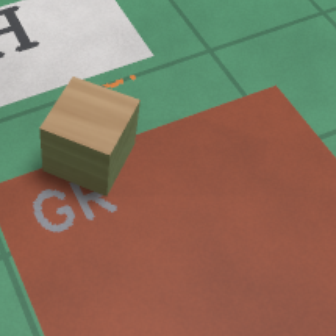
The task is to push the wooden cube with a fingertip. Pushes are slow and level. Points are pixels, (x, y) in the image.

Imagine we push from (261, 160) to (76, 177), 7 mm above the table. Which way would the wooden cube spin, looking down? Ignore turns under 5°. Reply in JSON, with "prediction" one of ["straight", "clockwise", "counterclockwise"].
{"prediction": "clockwise"}
